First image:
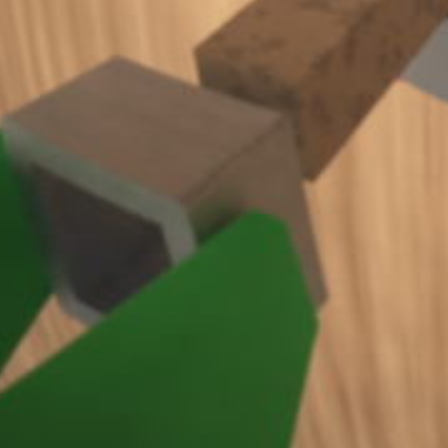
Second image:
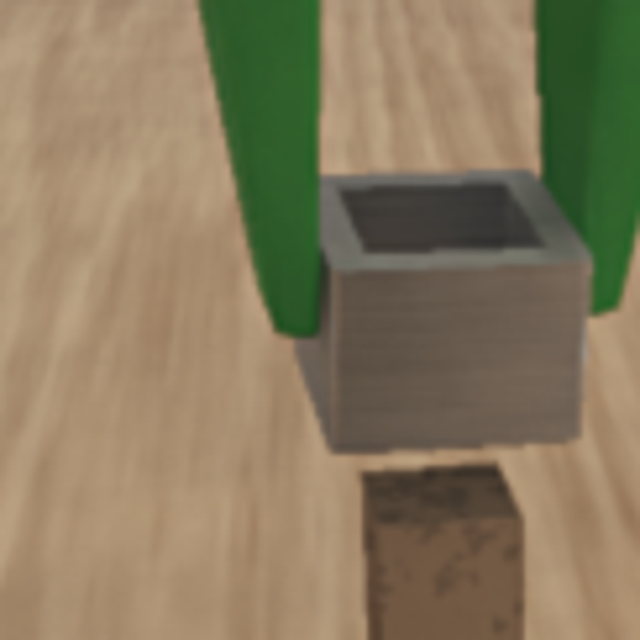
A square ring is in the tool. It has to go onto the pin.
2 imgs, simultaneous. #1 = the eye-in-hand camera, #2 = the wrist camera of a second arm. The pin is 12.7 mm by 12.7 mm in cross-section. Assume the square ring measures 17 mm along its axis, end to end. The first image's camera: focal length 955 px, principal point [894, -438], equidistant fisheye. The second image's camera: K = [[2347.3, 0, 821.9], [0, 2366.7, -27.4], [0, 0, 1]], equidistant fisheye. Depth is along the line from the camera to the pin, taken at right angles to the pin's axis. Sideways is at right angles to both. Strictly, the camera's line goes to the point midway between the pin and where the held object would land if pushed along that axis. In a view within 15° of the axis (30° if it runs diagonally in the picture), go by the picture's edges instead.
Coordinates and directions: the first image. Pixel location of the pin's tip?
[252, 117]
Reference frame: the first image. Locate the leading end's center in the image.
[216, 181]
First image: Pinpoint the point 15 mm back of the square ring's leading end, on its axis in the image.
[125, 256]
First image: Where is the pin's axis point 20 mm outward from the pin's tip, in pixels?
[145, 227]
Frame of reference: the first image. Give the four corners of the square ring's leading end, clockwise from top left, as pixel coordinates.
[113, 51], [292, 114], [332, 302], [156, 234]
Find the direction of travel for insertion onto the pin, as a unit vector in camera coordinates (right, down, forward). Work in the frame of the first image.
[-0.06, -0.02, 1.00]
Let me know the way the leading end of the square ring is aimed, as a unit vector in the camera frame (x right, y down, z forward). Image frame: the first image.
[-0.03, 0.07, 1.00]
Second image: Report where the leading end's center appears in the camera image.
[432, 394]
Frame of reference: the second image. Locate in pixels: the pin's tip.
[440, 493]
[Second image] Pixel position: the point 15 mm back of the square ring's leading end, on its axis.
[437, 236]
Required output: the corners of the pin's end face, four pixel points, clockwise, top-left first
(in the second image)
[360, 470], [497, 461], [523, 516], [378, 527]
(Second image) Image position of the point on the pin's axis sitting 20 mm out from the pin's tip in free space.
[435, 278]
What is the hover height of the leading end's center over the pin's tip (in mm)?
8.4 mm
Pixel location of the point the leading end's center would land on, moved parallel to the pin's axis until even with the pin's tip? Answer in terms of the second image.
[434, 482]
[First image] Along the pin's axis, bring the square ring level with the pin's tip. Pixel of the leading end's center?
[257, 138]
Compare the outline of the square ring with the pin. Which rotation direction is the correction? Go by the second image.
Clockwise
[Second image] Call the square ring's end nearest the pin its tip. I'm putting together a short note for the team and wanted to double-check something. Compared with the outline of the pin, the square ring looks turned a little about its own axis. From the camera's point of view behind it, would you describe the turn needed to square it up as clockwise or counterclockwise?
Clockwise
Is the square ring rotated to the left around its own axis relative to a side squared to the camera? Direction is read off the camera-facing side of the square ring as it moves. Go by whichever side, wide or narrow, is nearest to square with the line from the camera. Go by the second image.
no
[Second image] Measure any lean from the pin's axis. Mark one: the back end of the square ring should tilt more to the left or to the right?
left
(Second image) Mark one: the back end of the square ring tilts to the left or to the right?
right
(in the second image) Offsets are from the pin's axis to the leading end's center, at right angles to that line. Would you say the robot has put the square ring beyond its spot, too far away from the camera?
Yes
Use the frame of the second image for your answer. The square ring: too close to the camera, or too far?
Too far
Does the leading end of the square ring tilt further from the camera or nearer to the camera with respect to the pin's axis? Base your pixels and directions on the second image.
further
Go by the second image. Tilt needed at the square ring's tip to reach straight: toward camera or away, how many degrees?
Toward, 5°
